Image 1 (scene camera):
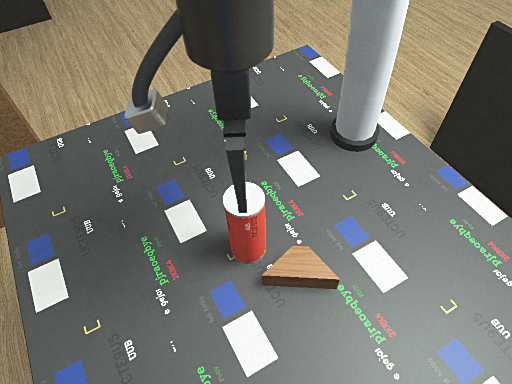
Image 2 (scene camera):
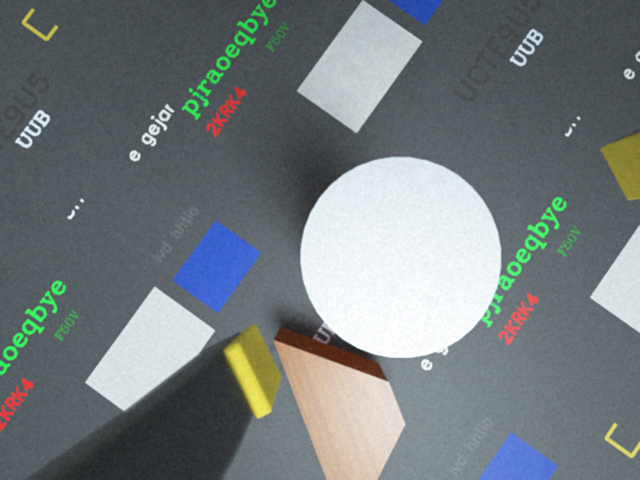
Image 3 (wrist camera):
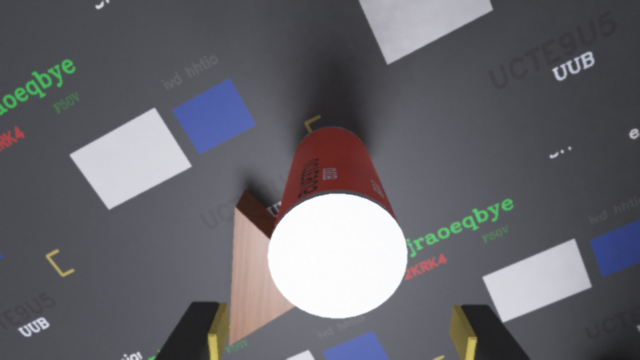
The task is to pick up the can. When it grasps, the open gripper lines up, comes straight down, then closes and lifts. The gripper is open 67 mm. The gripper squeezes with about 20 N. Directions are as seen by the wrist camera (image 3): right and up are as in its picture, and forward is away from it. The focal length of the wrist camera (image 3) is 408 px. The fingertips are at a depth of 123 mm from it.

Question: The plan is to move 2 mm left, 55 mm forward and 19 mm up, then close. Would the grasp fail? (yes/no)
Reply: no
